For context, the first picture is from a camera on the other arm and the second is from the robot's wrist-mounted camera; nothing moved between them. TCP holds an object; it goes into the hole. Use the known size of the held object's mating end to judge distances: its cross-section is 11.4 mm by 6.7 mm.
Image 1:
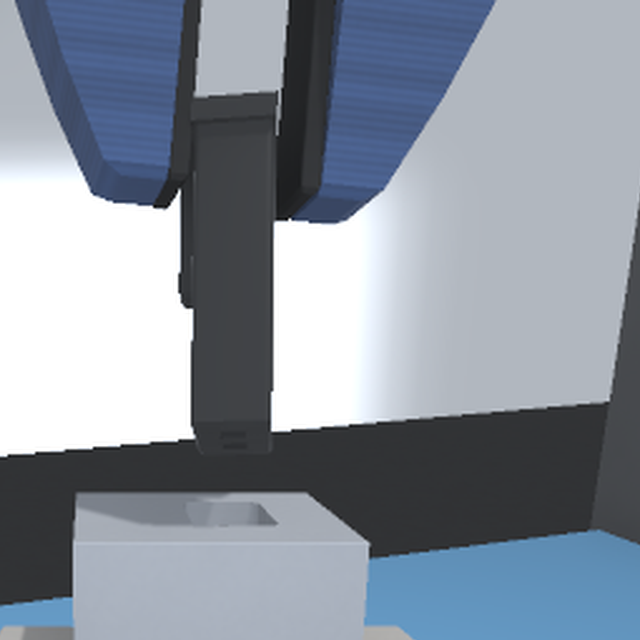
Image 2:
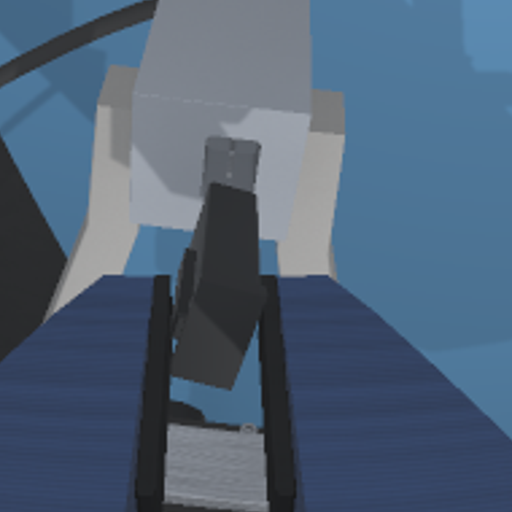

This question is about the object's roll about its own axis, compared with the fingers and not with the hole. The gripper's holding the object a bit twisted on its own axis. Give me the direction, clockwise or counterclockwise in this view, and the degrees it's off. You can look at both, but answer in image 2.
Clockwise, 16°

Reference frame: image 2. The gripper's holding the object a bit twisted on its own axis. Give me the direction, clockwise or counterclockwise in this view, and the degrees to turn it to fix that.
Counterclockwise, 16°

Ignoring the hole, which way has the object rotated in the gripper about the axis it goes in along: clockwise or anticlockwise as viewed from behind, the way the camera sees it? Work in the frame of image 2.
clockwise

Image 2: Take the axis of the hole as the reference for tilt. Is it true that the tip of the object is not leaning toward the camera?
Yes

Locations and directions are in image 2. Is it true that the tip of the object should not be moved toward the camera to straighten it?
No

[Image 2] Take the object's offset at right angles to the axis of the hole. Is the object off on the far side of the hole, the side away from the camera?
Yes

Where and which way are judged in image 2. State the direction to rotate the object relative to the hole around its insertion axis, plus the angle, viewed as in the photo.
counterclockwise, 10°

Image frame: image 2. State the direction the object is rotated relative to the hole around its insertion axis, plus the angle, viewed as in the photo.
clockwise, 10°

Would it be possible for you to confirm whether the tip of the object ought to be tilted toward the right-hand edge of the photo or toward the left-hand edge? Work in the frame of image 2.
It ought to be tilted toward the right-hand edge.

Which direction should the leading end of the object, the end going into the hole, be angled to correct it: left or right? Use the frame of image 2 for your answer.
right
